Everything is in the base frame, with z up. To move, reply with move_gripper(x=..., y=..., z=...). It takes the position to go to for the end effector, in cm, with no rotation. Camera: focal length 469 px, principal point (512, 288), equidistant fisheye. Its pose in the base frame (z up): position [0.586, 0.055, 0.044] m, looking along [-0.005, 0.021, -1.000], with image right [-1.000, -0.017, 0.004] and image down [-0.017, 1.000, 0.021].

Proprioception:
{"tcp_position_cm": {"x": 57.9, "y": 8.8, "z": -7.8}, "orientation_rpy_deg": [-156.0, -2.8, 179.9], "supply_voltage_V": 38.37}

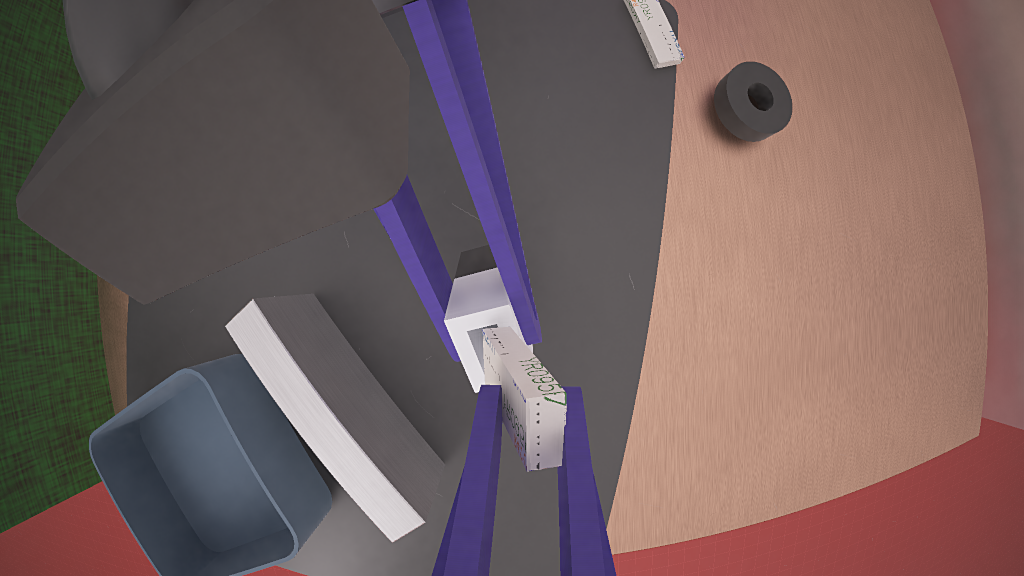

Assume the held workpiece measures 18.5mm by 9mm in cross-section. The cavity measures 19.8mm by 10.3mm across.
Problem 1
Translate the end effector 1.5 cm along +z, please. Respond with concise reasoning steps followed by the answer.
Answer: Now at {"x": 57.9, "y": 8.8, "z": -7.8}
Move by {"x": 0.0, "y": 0.0, "z": 1.5}
x: 57.9 + 0.0 = 57.9
y: 8.8 + 0.0 = 8.8
z: -7.8 + 1.5 = -6.3
=> move_gripper(x=57.9, y=8.8, z=-6.3)
